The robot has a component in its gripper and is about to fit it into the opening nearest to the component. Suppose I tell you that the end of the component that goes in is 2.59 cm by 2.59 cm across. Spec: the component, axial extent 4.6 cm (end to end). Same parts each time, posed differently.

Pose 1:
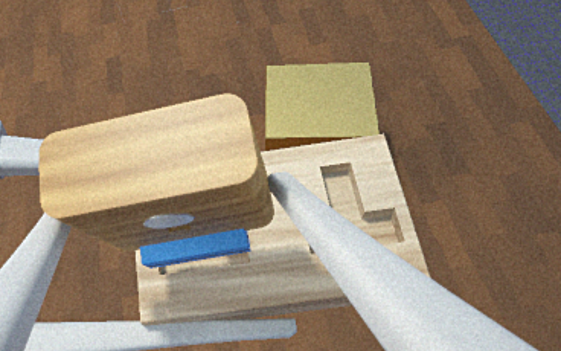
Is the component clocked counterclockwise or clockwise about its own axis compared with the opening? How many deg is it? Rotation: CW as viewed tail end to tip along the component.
0 degrees
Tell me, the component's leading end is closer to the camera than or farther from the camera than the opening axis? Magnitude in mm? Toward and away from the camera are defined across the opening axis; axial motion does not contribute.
6.1 mm closer
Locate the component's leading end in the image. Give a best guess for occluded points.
[193, 211]
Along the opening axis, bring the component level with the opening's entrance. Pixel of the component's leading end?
[202, 244]
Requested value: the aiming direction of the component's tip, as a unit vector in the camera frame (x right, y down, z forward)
[0.25, 0.33, 0.91]

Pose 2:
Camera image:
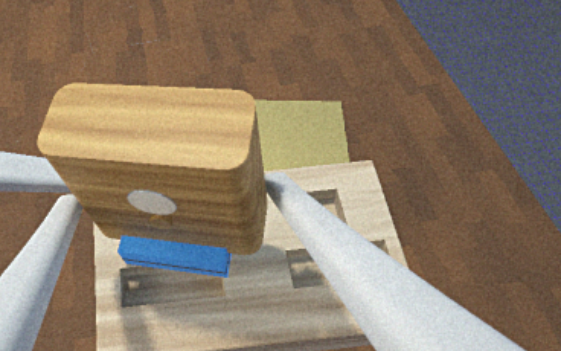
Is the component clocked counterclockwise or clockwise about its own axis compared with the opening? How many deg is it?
18 degrees clockwise
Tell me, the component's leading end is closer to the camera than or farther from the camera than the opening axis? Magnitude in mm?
2.0 mm farther
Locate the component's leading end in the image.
[186, 224]
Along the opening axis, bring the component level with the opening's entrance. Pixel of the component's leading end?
[187, 243]
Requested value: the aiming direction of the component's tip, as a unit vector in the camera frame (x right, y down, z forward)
[0.20, 0.53, 0.82]

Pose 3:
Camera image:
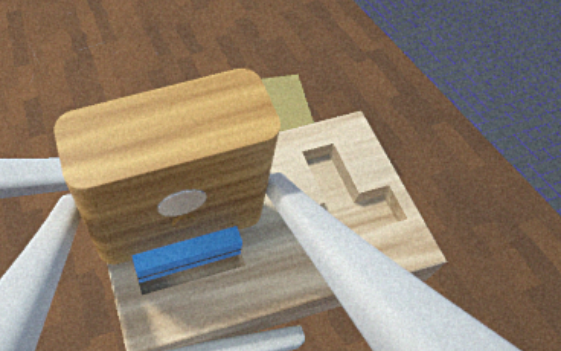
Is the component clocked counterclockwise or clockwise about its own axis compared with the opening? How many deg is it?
0 degrees
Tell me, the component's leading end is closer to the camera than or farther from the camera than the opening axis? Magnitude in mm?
0.1 mm closer
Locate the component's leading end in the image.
[176, 223]
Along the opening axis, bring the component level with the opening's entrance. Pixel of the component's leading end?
[177, 232]
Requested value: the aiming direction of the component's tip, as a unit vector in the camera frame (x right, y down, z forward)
[0.05, 0.52, 0.85]

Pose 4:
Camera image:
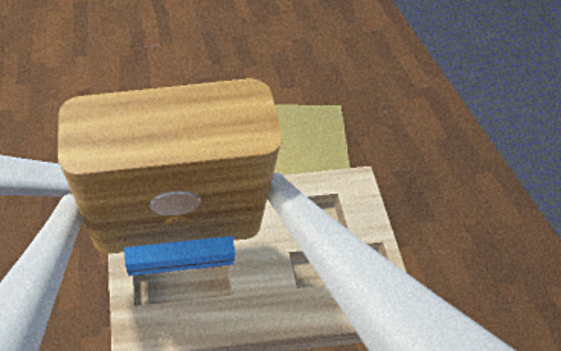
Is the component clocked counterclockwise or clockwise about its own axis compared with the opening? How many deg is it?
0 degrees
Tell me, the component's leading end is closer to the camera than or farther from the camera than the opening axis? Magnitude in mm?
0.0 mm
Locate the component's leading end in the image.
[175, 223]
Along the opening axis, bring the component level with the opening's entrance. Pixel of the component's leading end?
[178, 253]
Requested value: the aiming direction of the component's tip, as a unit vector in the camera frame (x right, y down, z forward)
[0.04, 0.52, 0.85]

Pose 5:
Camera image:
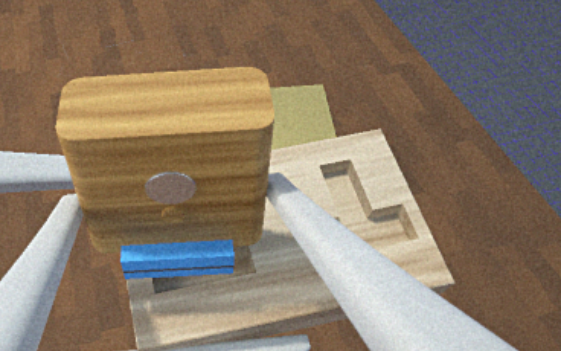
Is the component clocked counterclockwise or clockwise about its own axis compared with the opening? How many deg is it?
9 degrees clockwise
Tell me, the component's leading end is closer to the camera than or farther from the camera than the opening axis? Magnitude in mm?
4.1 mm closer
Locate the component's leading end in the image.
[177, 232]
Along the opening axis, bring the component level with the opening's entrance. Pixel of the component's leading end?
[179, 250]
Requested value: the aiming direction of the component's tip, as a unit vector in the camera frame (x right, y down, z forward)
[0.07, 0.67, 0.74]
